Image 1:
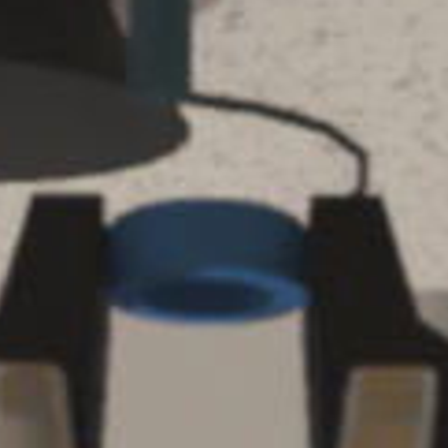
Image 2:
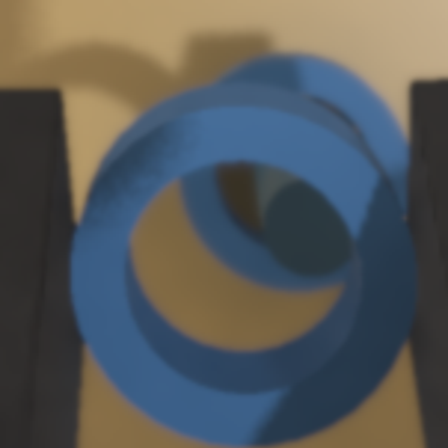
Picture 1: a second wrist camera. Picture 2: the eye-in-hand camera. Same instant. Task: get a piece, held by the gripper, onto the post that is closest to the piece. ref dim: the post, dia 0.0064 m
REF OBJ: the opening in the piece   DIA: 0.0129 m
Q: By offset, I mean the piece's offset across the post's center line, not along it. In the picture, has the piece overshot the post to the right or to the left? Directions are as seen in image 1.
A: It has overshot to the right.
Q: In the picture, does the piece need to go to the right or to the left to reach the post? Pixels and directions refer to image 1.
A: It needs to go to the left.
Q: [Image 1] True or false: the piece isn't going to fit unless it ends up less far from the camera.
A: True
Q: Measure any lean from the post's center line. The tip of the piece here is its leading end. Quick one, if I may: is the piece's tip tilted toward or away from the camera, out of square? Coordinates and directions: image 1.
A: Away
